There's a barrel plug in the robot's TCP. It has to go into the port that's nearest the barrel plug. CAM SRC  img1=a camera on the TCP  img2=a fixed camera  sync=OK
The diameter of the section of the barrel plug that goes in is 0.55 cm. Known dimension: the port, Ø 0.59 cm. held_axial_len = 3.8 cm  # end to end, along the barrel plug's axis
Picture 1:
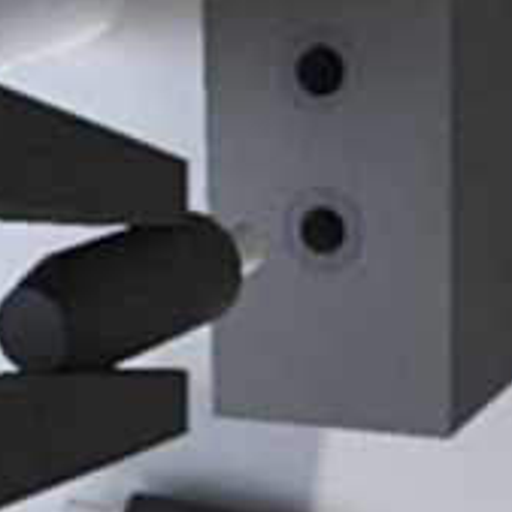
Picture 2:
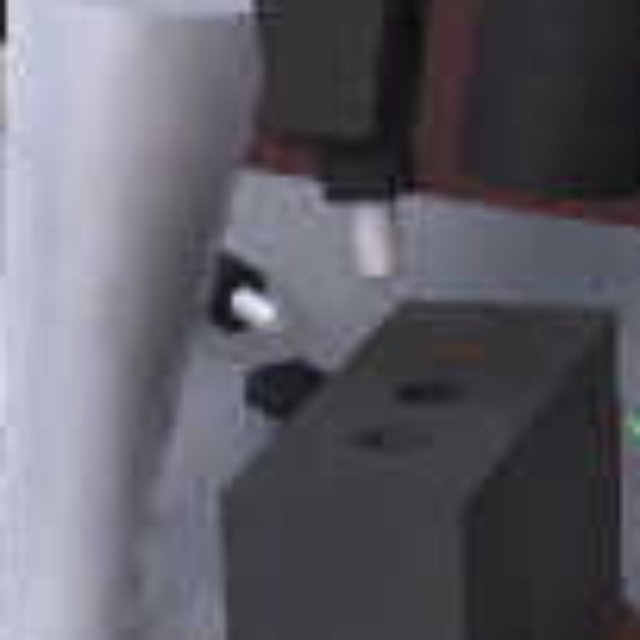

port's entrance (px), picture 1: (322, 230)
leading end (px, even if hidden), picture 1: (244, 246)
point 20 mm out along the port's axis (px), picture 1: (253, 258)
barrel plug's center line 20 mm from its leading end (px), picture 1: (143, 286)
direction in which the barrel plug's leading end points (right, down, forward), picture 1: [0.46, -0.22, 0.86]
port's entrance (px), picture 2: (390, 438)
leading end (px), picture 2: (382, 275)
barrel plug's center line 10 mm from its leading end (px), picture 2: (372, 198)
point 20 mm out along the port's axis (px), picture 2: (384, 285)
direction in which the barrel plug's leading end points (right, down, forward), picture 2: [0.16, 0.94, 0.31]
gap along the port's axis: 21 mm
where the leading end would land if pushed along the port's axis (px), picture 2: (388, 434)
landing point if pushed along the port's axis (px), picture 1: (317, 217)
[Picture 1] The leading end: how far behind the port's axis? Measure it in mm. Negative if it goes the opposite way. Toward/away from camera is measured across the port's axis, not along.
0
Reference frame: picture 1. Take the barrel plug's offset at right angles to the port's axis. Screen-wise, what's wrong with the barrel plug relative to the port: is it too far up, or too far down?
It's too far up on the screen.
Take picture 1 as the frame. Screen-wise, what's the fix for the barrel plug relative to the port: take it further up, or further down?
Take it further down on the screen.
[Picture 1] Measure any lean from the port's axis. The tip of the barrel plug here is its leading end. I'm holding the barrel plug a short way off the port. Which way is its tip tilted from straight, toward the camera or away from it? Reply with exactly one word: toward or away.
toward
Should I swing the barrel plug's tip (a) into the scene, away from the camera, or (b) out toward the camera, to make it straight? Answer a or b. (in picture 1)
a
